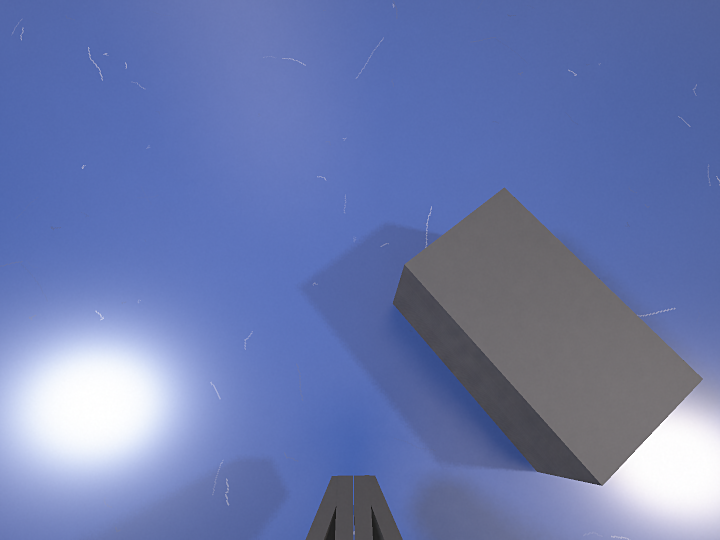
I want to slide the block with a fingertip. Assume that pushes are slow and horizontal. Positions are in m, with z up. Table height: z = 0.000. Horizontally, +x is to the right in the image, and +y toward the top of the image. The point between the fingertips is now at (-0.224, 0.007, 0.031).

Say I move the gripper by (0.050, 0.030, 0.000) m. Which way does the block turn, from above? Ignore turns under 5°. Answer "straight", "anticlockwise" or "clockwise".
anticlockwise

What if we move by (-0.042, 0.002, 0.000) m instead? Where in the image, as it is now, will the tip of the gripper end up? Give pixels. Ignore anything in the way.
(170, 486)

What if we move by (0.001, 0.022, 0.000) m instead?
(359, 397)

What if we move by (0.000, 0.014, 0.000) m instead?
(353, 431)

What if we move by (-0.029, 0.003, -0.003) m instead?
(233, 478)
